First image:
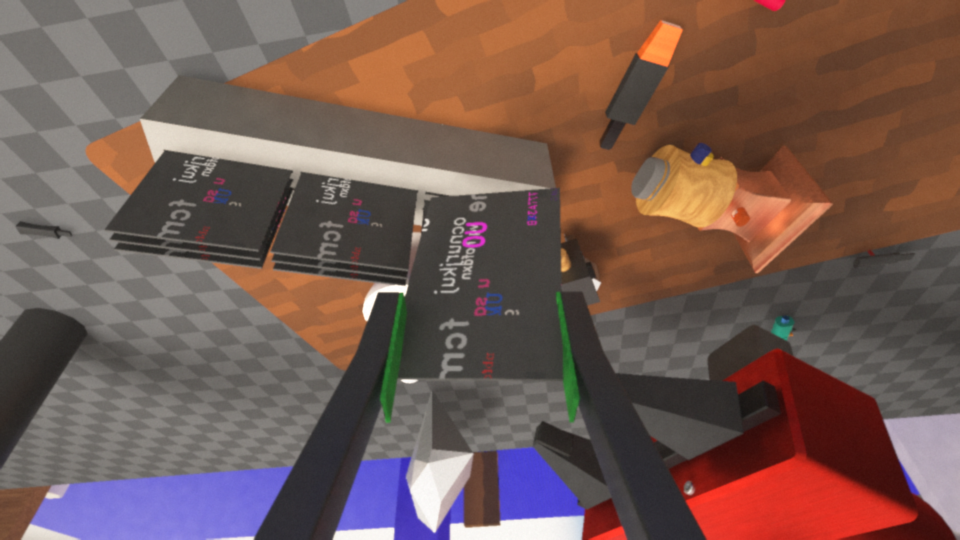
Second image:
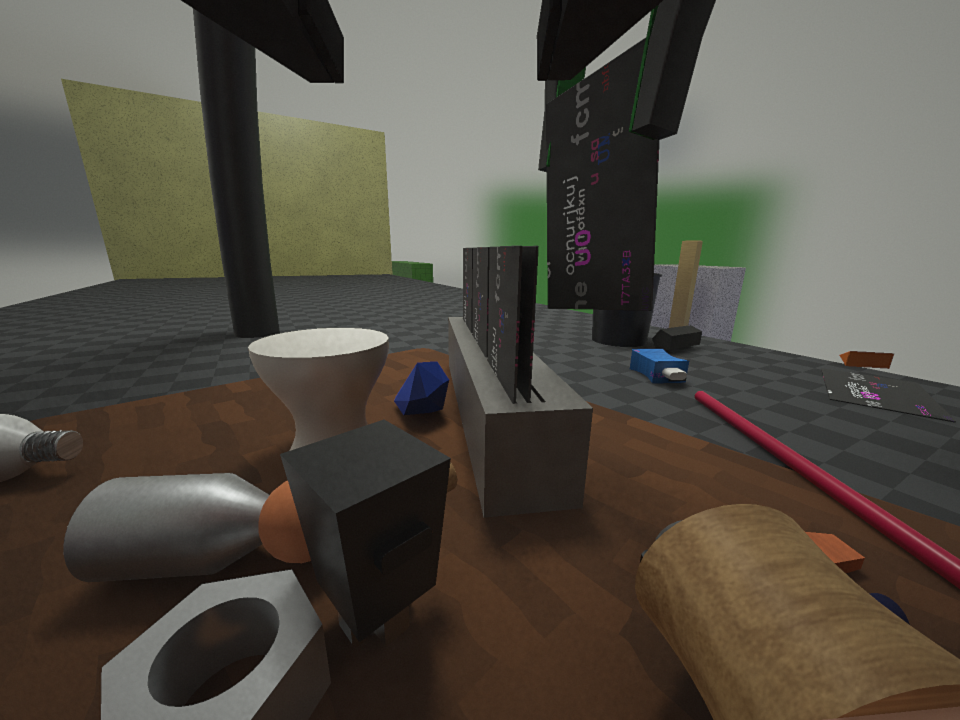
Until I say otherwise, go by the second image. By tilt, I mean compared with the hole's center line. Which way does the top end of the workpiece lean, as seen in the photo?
Left

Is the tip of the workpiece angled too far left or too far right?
Too far right

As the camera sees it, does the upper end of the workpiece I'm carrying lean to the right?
No

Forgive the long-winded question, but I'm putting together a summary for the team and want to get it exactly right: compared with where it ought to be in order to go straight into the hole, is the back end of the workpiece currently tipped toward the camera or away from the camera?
Away

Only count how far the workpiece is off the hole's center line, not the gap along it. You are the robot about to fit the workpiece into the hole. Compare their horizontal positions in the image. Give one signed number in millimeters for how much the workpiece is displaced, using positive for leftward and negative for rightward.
-25.6 mm

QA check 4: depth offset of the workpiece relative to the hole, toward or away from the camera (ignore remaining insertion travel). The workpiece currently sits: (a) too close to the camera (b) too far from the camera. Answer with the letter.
b

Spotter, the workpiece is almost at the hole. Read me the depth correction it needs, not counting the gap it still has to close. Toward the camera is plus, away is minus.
+10.5 mm
